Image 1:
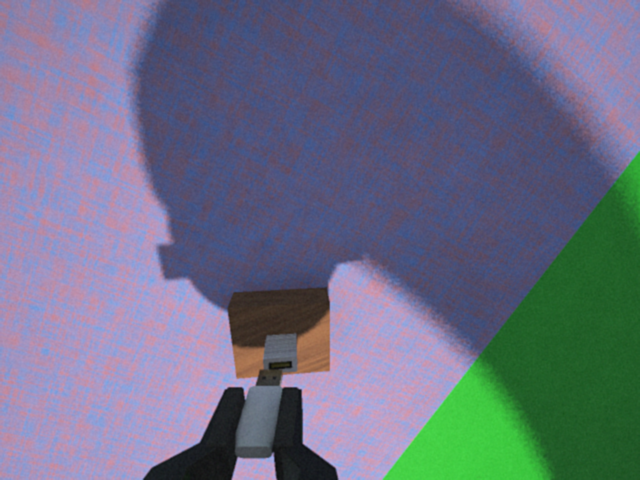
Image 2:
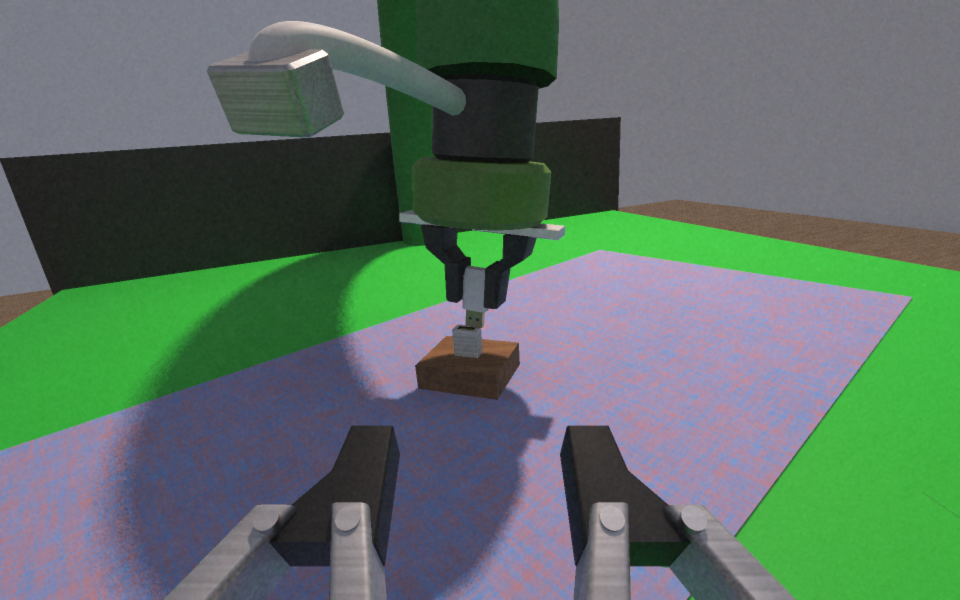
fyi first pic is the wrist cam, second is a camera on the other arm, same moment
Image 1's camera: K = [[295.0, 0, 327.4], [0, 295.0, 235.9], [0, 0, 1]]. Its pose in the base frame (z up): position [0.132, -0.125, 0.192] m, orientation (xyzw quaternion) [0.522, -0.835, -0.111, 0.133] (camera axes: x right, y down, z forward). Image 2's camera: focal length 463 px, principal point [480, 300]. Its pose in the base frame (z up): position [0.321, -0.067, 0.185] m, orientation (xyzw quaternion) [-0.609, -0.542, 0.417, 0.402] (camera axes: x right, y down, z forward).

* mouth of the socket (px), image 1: [280, 365]
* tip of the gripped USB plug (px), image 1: [271, 372]
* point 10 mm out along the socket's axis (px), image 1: [279, 380]
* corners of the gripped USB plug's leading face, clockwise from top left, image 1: [259, 368], [282, 368], [283, 375], [260, 375]
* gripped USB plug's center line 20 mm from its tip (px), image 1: [263, 406]
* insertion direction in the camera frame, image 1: [-0.11, -0.33, 0.94]
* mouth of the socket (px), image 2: [466, 328]
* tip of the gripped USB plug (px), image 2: [474, 325]
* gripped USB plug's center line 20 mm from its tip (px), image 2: [476, 297]
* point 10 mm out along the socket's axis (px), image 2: [465, 314]
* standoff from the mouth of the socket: 0.8 mm
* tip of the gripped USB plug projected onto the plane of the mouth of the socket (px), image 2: [474, 326]
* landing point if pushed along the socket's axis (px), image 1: [271, 371]
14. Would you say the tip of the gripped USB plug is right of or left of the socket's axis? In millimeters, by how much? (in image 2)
5.6 mm right
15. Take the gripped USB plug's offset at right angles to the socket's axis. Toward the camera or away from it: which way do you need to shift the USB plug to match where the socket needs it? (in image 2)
Toward
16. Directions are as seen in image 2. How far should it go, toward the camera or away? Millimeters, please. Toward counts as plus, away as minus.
+1.0 mm
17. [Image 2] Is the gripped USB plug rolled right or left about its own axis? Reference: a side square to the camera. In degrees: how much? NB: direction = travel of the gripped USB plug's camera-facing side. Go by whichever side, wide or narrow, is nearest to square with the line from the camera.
21° left
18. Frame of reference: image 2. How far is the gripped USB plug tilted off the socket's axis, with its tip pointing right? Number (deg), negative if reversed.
-7
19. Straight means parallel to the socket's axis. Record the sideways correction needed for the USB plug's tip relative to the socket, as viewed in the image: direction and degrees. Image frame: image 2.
Right, 7°
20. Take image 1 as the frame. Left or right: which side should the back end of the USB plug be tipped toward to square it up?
Right
